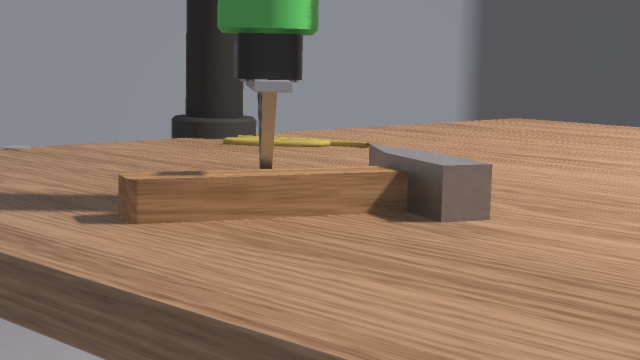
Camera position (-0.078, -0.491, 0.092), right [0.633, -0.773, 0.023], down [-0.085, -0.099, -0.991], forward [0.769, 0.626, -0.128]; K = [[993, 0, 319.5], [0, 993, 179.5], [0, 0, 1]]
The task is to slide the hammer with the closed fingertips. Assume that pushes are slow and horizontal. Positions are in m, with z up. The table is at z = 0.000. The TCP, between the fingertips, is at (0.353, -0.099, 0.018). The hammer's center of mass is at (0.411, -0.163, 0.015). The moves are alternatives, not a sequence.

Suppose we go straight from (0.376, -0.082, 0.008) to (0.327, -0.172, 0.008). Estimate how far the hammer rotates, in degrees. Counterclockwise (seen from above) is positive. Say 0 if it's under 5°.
45

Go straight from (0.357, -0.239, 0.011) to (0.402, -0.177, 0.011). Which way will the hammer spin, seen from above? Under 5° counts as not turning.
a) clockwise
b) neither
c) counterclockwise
b

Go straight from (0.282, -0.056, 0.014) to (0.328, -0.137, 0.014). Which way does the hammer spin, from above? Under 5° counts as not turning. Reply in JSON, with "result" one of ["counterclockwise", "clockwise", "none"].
{"result": "counterclockwise"}
